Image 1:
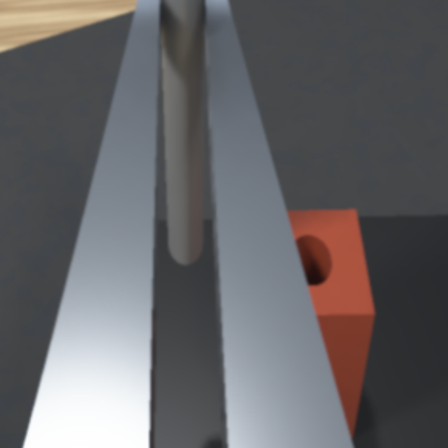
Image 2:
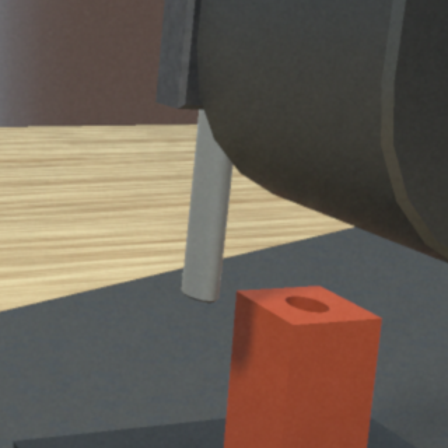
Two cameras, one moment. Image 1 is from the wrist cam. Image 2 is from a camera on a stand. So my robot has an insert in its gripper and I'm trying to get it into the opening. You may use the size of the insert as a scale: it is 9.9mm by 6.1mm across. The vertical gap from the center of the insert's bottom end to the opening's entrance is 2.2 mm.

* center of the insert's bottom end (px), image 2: (199, 296)
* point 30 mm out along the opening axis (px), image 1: (321, 136)
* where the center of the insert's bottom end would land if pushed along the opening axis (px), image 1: (186, 252)
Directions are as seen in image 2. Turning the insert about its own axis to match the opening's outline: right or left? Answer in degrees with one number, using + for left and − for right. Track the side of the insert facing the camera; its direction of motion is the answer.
1.3
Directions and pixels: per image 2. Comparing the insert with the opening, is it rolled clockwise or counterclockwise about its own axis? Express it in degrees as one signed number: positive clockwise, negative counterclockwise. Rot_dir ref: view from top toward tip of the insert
-1.3
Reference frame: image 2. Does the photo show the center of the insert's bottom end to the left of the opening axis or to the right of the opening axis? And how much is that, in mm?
left, 20.3 mm
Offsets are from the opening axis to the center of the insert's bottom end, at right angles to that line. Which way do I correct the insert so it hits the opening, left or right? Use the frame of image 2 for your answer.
right
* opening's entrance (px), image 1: (310, 259)
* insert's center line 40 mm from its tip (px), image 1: (183, 69)
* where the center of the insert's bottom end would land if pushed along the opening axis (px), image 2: (198, 307)
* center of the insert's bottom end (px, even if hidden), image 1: (185, 244)
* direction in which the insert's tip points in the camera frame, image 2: [-0.09, 0.96, 0.27]
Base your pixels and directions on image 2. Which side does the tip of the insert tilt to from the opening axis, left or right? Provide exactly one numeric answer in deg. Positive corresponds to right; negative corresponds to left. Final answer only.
-1.7
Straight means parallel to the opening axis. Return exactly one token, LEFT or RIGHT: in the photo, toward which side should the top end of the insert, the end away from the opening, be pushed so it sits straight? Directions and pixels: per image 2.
LEFT
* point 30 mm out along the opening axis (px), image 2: (322, 148)
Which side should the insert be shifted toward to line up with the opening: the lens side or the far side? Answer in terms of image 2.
the far side
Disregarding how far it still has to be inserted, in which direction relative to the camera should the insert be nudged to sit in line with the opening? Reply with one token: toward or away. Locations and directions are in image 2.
away
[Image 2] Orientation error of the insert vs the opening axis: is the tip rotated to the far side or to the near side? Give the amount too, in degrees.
near side, 1.0 deg
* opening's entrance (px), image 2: (307, 304)
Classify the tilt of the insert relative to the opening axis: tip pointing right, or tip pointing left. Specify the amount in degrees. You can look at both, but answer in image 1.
left, 2.0 deg
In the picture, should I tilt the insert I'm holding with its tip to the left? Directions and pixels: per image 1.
No
